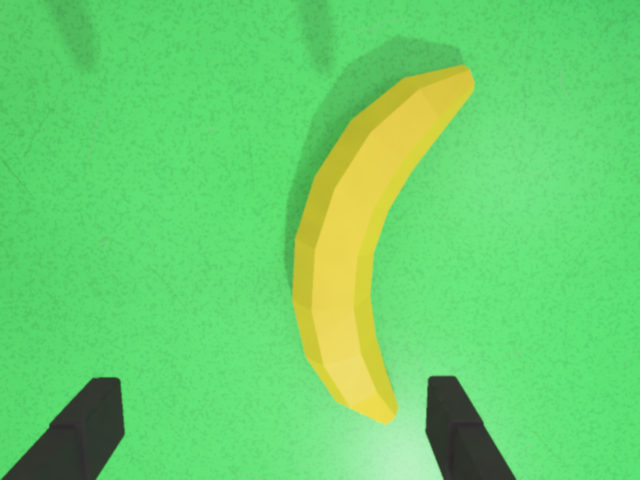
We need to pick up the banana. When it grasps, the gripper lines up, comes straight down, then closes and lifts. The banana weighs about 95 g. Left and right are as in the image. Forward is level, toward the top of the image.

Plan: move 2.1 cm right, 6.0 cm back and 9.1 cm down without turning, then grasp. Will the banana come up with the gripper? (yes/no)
no

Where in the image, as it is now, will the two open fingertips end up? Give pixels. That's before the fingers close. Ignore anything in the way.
(254, 422) and (422, 421)

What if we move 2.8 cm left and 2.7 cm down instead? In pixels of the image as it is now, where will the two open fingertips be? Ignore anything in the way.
(66, 361) and (317, 360)

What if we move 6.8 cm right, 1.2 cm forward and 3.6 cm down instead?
(371, 312) and (609, 312)

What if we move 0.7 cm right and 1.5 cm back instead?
(156, 458) and (451, 456)

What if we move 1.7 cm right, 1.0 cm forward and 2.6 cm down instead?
(208, 332) and (463, 331)

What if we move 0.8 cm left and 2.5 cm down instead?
(129, 363) and (383, 362)

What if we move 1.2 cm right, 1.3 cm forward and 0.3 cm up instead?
(161, 365) and (477, 364)

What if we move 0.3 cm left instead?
(112, 406) and (414, 405)
